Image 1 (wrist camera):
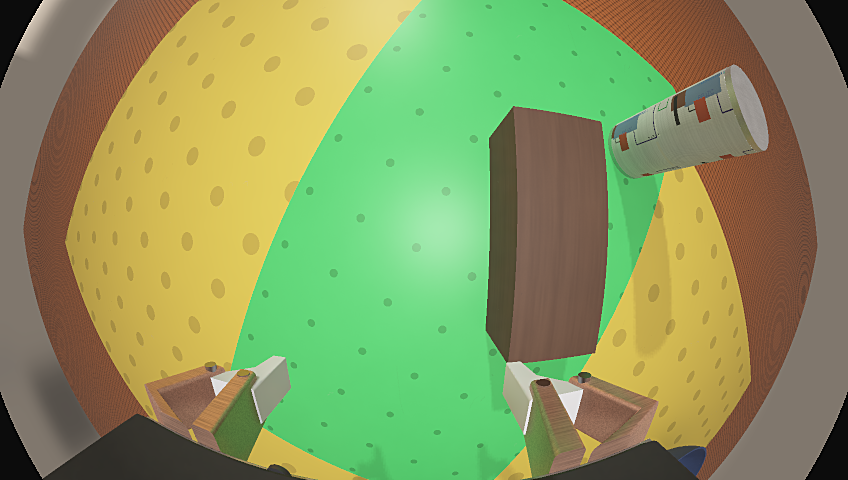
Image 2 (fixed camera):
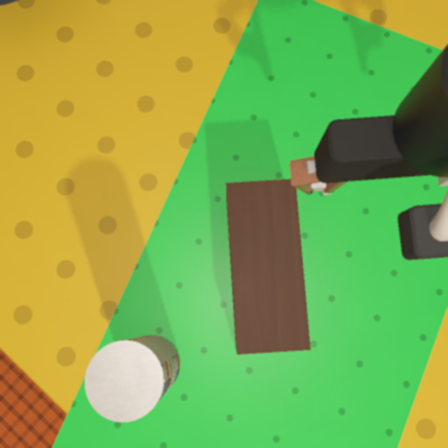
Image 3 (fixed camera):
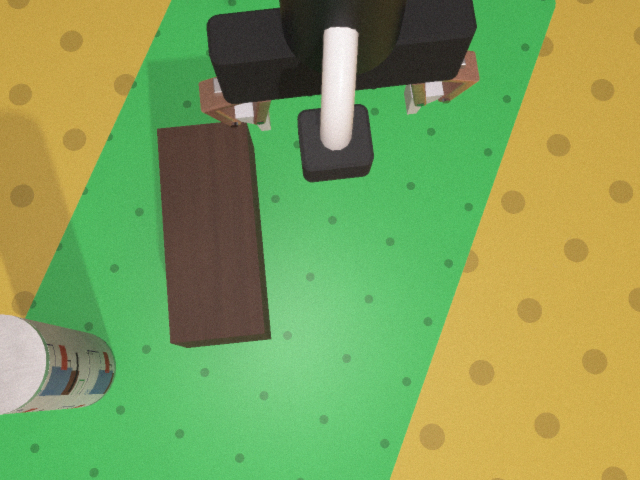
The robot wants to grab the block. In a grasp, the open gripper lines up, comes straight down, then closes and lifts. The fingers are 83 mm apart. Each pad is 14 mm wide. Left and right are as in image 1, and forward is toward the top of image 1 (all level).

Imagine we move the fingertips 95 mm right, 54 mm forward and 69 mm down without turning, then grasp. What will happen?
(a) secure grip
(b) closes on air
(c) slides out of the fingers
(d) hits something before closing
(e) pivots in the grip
a

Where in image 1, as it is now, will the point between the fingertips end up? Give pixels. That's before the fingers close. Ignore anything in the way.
(556, 232)

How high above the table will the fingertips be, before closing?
38 mm
